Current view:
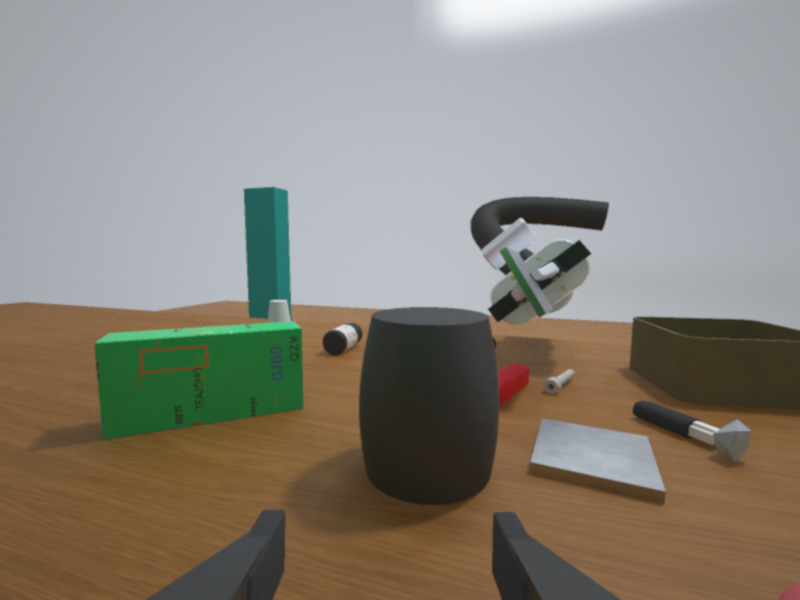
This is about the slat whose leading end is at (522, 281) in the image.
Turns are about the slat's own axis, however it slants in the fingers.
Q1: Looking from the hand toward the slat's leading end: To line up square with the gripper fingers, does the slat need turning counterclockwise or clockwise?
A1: clockwise
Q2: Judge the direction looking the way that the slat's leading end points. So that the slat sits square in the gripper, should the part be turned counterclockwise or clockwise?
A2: clockwise
